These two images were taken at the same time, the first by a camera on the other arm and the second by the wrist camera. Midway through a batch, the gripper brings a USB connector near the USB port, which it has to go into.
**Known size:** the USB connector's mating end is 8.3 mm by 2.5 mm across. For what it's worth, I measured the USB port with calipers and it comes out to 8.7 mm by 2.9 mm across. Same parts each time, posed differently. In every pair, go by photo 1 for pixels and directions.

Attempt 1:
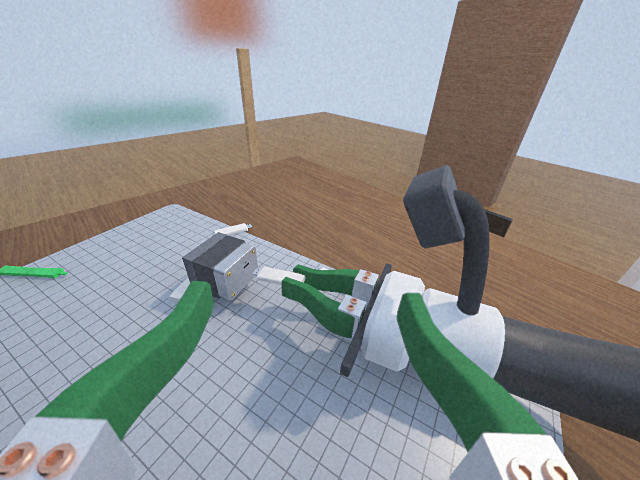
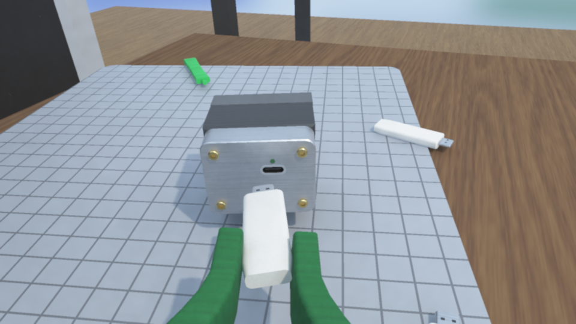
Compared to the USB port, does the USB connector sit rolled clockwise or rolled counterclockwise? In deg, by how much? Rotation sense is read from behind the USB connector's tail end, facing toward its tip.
counterclockwise, 5°
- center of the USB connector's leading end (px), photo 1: (254, 271)
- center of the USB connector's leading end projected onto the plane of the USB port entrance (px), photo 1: (243, 267)

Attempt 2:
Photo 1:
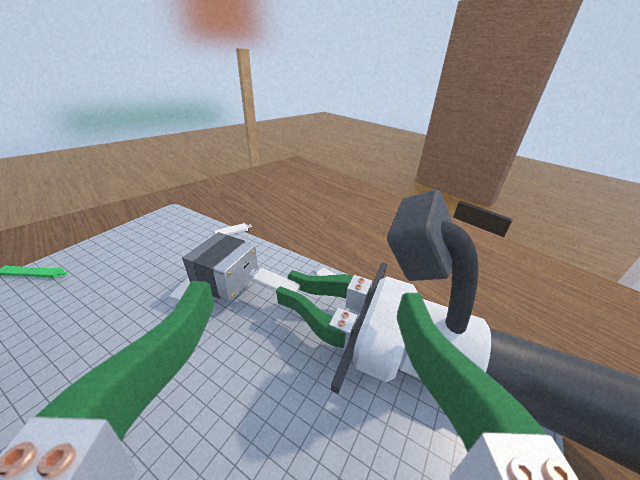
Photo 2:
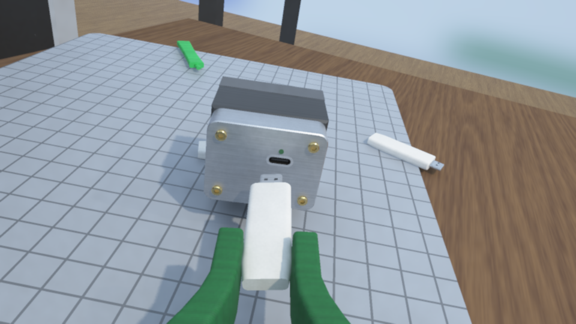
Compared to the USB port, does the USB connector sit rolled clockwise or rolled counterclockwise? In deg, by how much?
counterclockwise, 10°
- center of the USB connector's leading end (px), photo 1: (251, 271)
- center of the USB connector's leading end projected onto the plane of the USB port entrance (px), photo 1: (244, 269)

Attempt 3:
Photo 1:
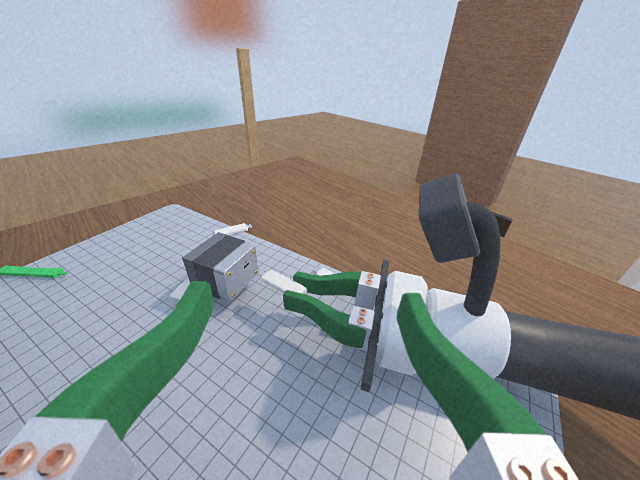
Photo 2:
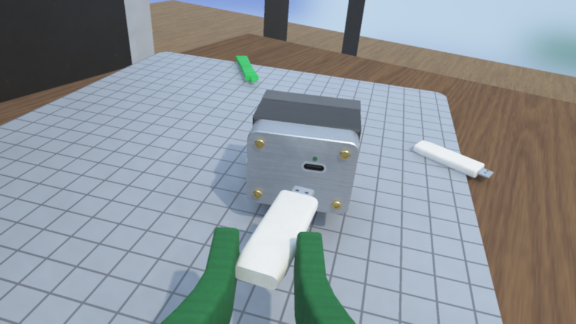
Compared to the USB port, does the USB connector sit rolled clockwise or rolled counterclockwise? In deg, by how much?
0°
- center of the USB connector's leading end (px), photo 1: (260, 272)
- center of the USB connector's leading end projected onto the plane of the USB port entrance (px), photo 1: (244, 266)

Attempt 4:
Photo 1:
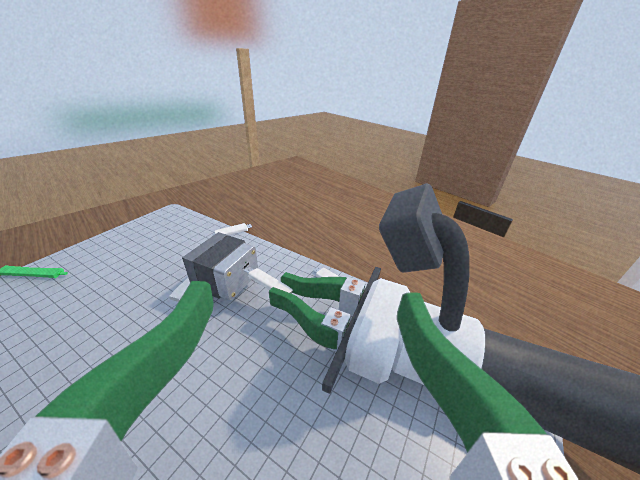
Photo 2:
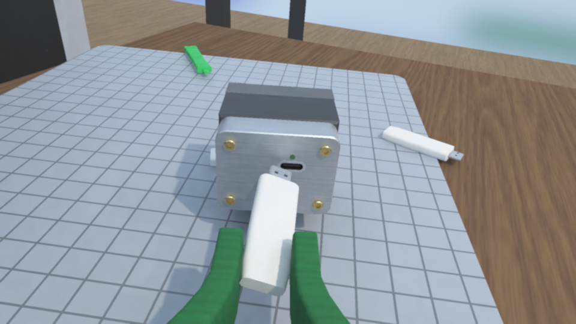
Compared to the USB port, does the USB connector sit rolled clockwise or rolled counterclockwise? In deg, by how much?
clockwise, 18°
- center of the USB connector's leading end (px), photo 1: (246, 268)
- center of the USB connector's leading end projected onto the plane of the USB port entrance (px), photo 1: (243, 267)

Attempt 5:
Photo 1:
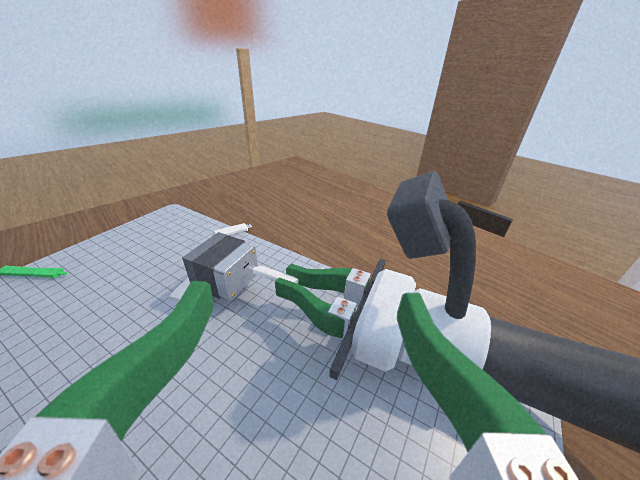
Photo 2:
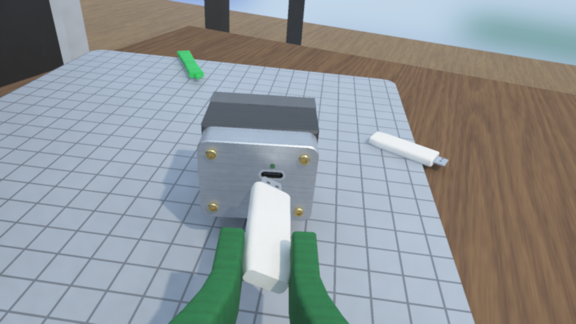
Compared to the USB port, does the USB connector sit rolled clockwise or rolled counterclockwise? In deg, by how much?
clockwise, 25°
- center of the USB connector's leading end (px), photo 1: (250, 267)
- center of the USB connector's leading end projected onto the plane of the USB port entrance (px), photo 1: (246, 265)

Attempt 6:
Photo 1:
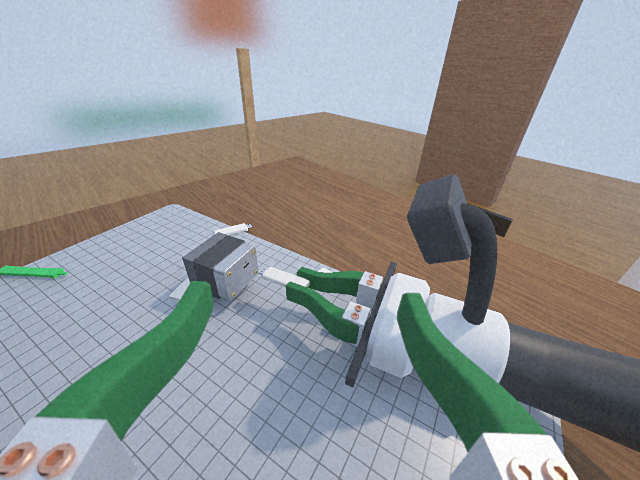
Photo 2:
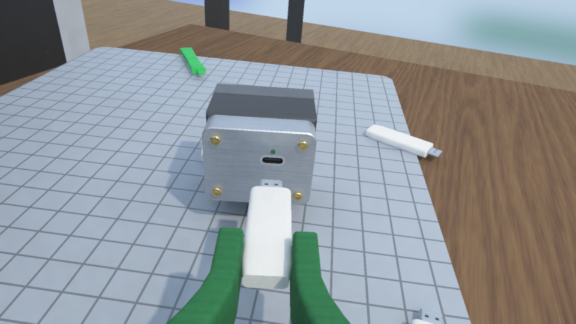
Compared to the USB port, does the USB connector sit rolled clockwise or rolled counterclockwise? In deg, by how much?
0°
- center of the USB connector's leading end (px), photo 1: (260, 270)
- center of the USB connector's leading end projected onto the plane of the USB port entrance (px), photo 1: (246, 265)
